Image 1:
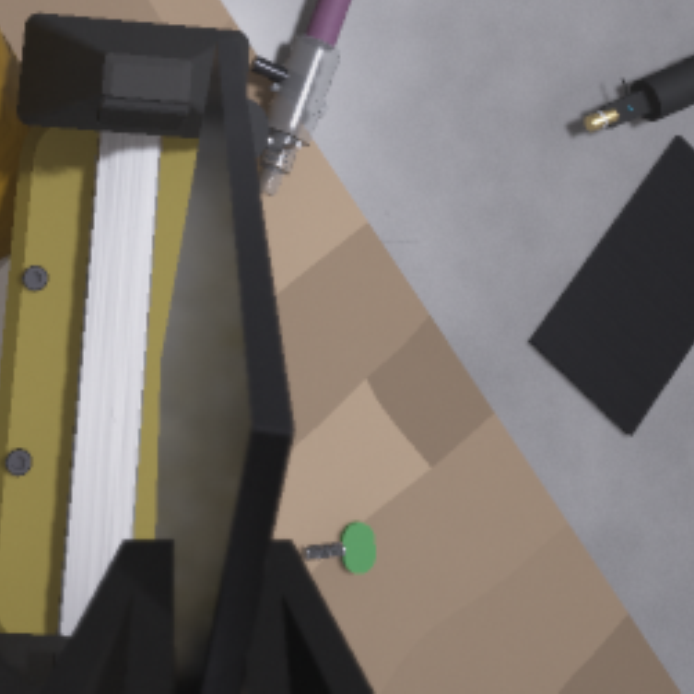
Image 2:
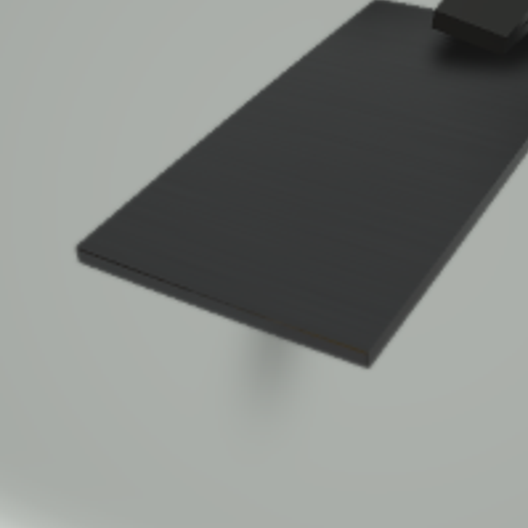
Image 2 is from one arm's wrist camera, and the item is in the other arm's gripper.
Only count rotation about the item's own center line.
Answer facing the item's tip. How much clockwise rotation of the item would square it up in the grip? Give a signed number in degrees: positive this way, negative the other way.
9

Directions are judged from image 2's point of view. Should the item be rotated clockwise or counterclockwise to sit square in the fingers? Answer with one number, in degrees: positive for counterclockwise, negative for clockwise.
-9

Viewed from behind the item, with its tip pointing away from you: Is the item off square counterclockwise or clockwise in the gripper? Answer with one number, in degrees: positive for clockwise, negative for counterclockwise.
9
